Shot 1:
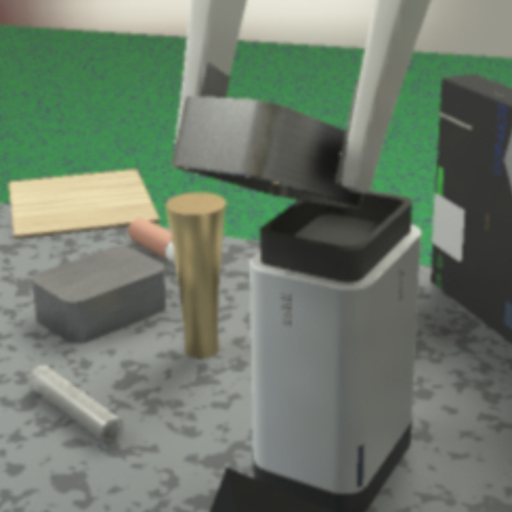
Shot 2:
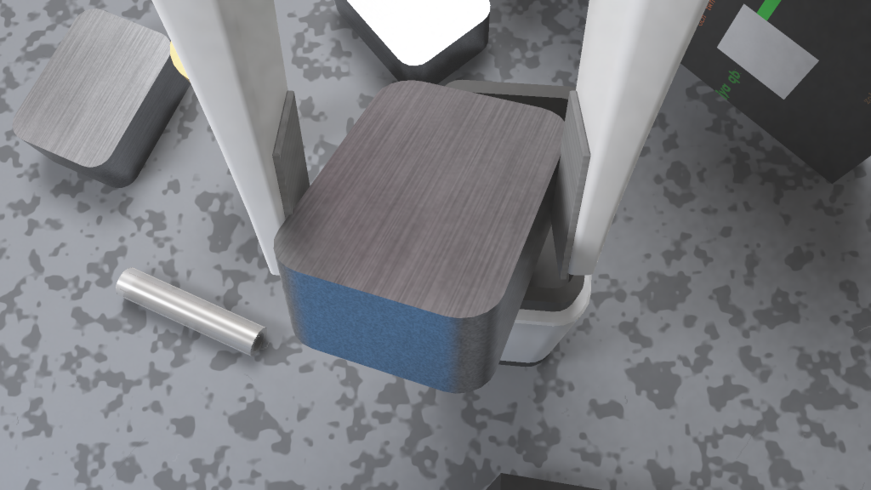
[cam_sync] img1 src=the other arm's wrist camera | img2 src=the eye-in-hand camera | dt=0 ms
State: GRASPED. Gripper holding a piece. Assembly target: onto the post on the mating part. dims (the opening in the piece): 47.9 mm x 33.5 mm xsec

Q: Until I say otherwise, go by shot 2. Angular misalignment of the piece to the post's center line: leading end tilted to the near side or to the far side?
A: Near side

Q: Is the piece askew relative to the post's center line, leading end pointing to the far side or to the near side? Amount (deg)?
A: 27.6° to the near side

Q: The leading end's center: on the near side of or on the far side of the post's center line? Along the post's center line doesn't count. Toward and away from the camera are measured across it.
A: Near side

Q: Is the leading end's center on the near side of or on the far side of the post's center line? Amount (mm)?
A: 19.4 mm to the near side

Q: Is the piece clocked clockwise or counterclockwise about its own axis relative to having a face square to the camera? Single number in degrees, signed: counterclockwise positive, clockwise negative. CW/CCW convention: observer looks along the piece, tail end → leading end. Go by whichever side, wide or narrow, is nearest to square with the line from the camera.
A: -21.0

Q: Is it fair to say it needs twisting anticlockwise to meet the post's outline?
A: Yes

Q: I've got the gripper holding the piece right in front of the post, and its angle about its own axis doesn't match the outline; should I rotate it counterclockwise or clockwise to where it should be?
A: Rotate it 14.9° counterclockwise.

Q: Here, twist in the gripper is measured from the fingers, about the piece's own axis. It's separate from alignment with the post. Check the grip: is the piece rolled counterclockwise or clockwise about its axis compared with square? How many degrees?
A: 20.7° clockwise

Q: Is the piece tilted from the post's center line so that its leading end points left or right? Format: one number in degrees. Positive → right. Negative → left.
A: -1.2

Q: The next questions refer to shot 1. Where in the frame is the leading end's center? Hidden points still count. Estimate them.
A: [267, 188]

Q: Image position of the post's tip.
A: [338, 214]

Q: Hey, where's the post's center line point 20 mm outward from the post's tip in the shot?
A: [339, 151]

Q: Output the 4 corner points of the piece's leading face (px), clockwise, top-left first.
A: [161, 164], [256, 176], [368, 210], [275, 197]

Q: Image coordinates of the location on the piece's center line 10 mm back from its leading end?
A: [274, 153]

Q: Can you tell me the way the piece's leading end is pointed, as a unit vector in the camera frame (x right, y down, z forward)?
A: [-0.21, 0.98, -0.06]

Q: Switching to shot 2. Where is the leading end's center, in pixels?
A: [432, 261]

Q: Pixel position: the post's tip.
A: [508, 186]

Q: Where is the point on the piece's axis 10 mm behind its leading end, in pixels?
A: [432, 222]

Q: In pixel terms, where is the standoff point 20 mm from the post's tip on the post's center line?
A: [514, 148]

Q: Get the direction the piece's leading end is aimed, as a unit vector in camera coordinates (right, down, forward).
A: [0.00, 0.68, 0.73]

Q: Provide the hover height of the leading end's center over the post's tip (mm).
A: 13.1

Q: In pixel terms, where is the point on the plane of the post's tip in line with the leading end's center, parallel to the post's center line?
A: [435, 276]

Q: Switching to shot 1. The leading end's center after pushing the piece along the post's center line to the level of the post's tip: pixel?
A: [267, 230]

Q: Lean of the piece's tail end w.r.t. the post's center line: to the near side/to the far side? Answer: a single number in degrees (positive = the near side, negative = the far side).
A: -25.3

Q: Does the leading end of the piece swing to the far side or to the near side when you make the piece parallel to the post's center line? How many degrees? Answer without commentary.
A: 25.3° to the far side
